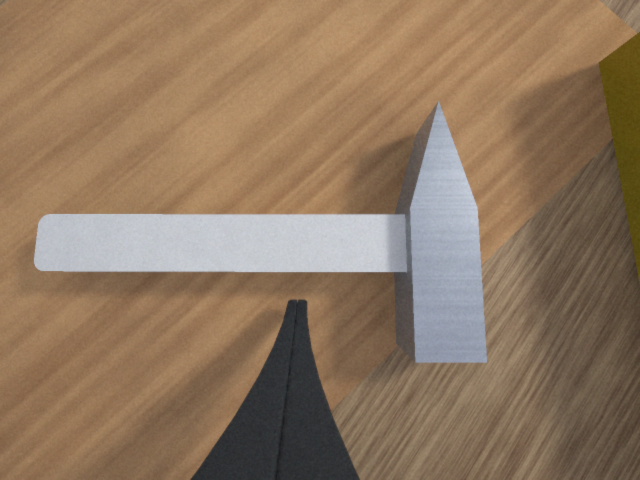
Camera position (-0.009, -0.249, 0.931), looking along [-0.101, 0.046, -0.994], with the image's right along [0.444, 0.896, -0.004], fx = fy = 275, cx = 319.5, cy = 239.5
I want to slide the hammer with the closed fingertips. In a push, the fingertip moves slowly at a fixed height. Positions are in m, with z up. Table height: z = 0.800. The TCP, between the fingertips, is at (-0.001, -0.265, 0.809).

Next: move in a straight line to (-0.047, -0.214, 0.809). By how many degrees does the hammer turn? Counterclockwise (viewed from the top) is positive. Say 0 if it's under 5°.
-53

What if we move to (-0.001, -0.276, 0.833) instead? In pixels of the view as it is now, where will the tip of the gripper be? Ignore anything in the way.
(262, 326)

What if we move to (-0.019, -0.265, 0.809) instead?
(280, 266)

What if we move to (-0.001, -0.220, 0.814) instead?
(391, 256)
